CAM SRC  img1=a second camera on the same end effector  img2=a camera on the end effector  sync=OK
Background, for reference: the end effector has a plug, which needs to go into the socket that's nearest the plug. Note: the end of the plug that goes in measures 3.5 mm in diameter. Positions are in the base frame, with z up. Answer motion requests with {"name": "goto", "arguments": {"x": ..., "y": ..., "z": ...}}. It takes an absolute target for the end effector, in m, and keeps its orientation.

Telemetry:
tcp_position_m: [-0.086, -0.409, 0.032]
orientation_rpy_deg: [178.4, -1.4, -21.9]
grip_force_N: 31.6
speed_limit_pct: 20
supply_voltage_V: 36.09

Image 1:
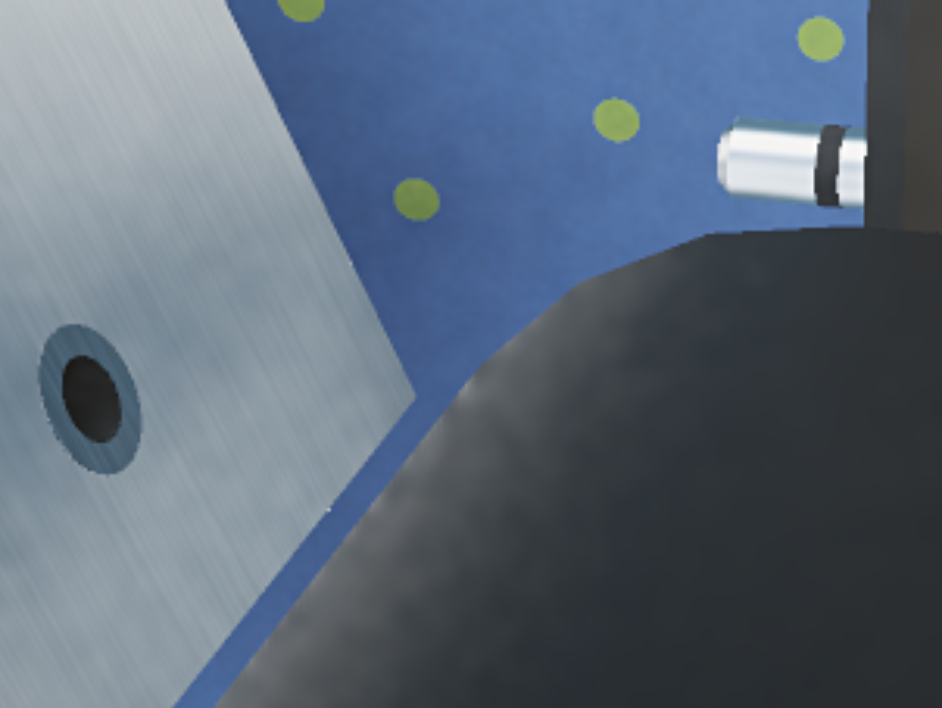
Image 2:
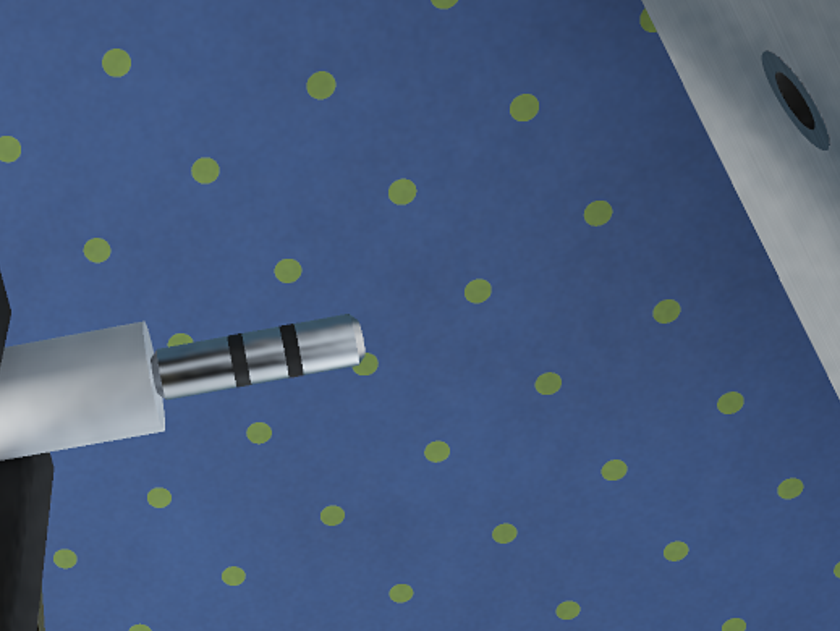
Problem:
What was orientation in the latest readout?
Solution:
[178.4, -1.4, -21.9]

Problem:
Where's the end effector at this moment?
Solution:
[-0.086, -0.409, 0.032]

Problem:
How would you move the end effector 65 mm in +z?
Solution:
{"name": "goto", "arguments": {"x": -0.086, "y": -0.409, "z": 0.097}}
